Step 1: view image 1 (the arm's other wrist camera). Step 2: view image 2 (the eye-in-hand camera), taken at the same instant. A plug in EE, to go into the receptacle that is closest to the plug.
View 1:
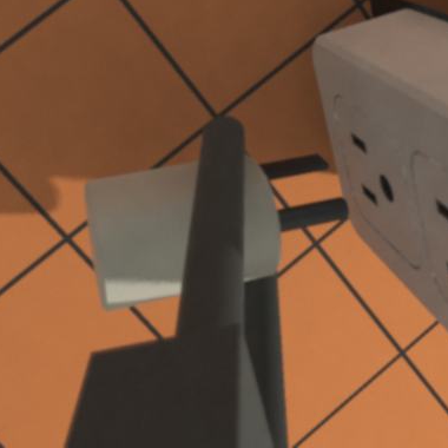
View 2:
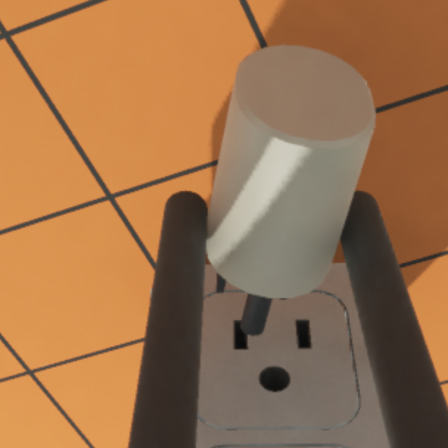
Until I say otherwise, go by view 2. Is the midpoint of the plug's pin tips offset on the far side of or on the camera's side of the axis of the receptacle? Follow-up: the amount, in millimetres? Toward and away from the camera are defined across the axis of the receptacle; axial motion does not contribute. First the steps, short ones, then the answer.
View 2: tip at [251, 304], receptacle at [273, 354]
View 1: tip at [334, 196], receptacle at [374, 177]
Let g be the gap along the axis, d the offset away from view 2's camera, and s the offset to the right in view 2
s ≈ -4.6 mm
In view 2 it looks 9.3 mm out along the axis: 0.64 g + 0.77 d + 0.01 s = 9.3
In view 1 it looks 9.6 mm out along the axis: 0.95 g + 0.26 d - 0.16 s = 9.6
Solving: g = 7.8 mm, d = 5.7 mm
Answer: far side, 5.7 mm

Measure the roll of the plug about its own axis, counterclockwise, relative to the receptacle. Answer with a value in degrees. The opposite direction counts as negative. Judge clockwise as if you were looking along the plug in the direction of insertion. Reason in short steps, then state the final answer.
Across its tip, its midline runs from [215, 300] to [286, 308]
Matched to the receptacle, that would run from [215, 301] to [286, 308]
So it's rolled about 1° clockwise
Answer: -1

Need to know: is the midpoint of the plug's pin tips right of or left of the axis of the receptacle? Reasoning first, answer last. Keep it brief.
Tip at [251, 304], receptacle at [273, 354]
Gap along the axis ≈ 7.8 mm
Pushed straight in, it lands at [250, 331]
Its miss has a component of 23.1 px left
Scale that way ≈ 5.01 px/mm
Offset = 23.1 / 5.01 = 4.6 mm
Answer: left

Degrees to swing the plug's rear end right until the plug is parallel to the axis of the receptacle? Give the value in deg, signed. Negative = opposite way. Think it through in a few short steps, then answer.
Tip at [251, 304]
50 mm back along its center line: [302, 103]
If it were straight, that would be at [255, 99]
The difference has a component of 47.7 px right
At about 5.97 px/mm, that's 47.7 / 5.97 = 8.0 mm
Its rear end leans asin(8.0 / 50) = 9° that way, so its tip points left
Answer: -9
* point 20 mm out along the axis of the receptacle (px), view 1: [288, 208]
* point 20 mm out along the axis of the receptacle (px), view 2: [275, 283]
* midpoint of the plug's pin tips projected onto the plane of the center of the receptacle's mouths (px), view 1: [366, 184]

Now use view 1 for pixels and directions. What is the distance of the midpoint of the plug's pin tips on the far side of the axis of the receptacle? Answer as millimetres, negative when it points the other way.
7.3

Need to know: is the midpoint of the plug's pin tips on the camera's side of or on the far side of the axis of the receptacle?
far side
